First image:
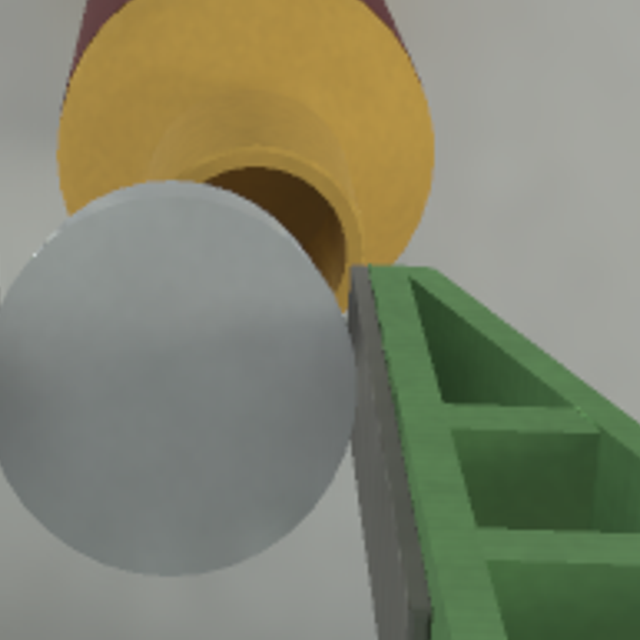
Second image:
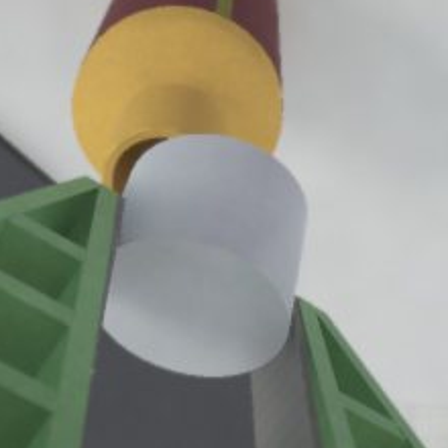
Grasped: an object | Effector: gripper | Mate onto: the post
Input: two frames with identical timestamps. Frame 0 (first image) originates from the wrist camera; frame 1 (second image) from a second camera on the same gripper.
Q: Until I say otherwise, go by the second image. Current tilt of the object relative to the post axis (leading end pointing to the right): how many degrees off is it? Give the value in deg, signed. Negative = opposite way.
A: 7
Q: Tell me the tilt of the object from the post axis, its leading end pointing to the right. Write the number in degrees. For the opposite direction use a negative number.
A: 7
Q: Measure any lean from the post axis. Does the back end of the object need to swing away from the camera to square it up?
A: No
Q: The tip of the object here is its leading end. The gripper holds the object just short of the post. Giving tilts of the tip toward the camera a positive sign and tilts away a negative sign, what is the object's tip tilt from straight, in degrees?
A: +15°
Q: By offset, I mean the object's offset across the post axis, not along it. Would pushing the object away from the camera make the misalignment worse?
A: No
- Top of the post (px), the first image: [254, 254]
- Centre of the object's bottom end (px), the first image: [171, 342]
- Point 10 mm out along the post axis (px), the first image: [262, 329]
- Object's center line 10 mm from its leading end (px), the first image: [170, 373]
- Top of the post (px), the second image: [162, 183]
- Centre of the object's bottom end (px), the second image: [217, 202]
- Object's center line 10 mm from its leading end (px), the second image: [195, 280]
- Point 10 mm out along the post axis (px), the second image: [152, 236]
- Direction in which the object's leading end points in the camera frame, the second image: [0.21, -0.60, 0.77]
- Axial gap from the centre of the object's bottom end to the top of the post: 4 mm
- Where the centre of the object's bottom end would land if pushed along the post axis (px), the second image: [219, 180]
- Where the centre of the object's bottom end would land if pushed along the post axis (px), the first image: [171, 308]
